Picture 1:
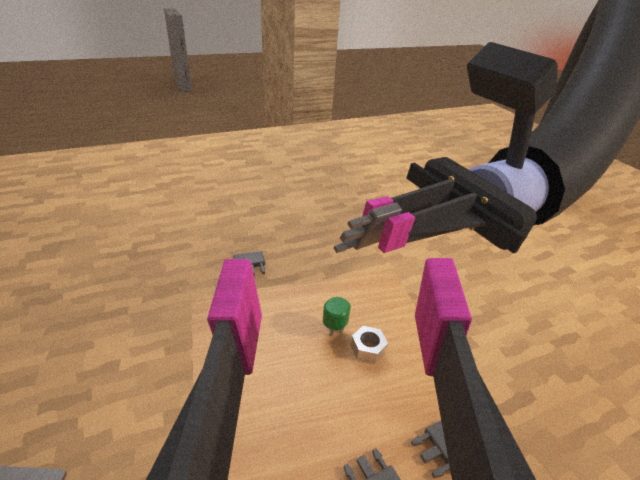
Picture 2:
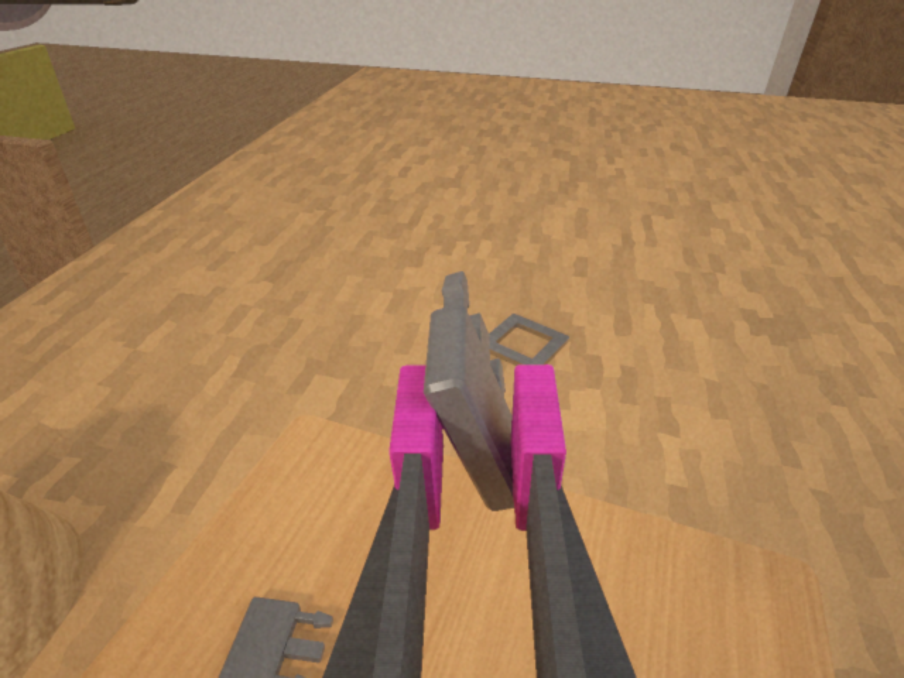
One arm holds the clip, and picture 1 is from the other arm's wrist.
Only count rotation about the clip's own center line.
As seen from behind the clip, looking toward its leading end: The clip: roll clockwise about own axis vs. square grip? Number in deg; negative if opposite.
-18.0
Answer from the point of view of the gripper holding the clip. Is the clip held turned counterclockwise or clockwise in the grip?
counterclockwise
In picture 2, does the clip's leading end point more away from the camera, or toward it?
away
